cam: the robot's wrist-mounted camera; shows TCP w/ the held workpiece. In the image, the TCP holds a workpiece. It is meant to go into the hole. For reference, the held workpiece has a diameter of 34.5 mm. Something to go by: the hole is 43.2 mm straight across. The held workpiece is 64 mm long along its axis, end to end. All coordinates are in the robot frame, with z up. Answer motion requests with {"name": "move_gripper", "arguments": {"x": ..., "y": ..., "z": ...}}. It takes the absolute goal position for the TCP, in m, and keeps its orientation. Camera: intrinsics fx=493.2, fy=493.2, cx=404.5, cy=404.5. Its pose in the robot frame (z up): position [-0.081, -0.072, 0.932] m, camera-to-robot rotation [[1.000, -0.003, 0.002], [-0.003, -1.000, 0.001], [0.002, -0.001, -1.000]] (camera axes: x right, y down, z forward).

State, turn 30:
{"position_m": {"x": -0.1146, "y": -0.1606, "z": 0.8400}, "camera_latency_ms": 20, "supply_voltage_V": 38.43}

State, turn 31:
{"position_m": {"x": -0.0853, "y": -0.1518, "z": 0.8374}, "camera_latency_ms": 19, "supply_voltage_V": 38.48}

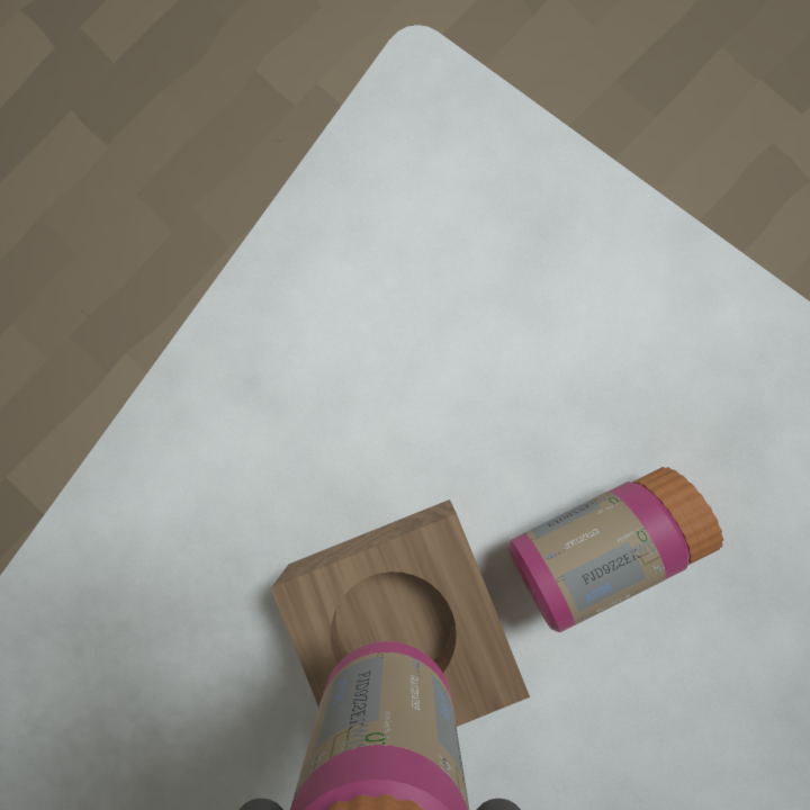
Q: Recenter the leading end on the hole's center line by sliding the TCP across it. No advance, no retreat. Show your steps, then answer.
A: Now at {"x": -0.0853, "y": -0.1518, "z": 0.8374}
Move by {"x": 0.0009, "y": 0.0012, "z": 0.0000}
x: -0.0853 + 0.0009 = -0.0844
y: -0.1518 + 0.0012 = -0.1506
z: 0.8374 + 0.0000 = 0.8374
Final answer: {"name": "move_gripper", "arguments": {"x": -0.0844, "y": -0.1506, "z": 0.8374}}
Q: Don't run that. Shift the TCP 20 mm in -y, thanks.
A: {"name": "move_gripper", "arguments": {"x": -0.0853, "y": -0.1718, "z": 0.8374}}
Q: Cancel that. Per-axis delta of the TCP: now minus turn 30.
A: {"x": 0.0293, "y": 0.0088, "z": -0.0026}
